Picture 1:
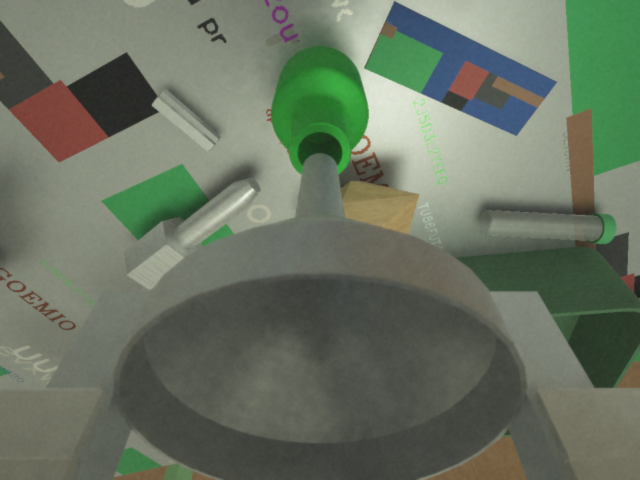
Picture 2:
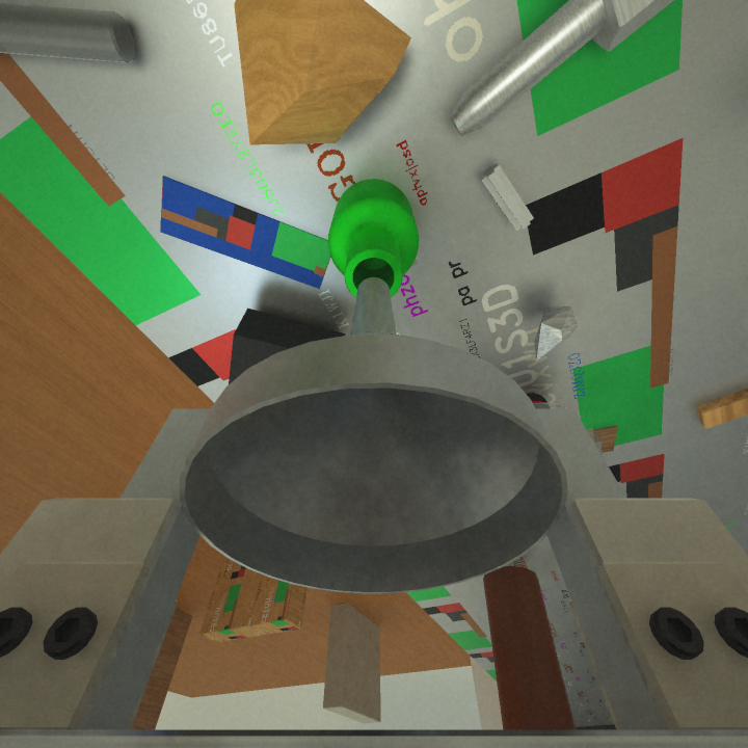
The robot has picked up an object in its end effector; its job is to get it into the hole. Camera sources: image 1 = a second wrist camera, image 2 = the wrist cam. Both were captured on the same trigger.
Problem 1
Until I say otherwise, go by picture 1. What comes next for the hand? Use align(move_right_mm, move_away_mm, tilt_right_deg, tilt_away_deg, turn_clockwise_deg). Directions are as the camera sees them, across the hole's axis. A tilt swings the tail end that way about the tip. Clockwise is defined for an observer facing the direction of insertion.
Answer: align(0.0, 0.0, 0, 0, 0)
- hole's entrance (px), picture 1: (319, 153)
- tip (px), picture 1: (319, 169)
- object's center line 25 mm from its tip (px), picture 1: (319, 213)
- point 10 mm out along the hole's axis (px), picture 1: (319, 167)
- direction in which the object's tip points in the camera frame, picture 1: [0.00, -0.62, 0.79]
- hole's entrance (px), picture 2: (373, 277)
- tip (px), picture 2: (373, 292)
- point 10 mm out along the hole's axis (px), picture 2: (373, 290)
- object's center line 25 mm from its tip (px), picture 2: (373, 332)
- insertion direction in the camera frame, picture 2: [0.00, -0.62, 0.79]
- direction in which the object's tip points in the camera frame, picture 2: [0.00, -0.62, 0.79]
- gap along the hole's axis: 11 mm
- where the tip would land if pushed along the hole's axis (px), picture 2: (373, 277)
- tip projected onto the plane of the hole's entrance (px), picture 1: (319, 153)
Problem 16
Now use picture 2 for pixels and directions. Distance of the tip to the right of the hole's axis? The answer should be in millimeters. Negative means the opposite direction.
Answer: 0
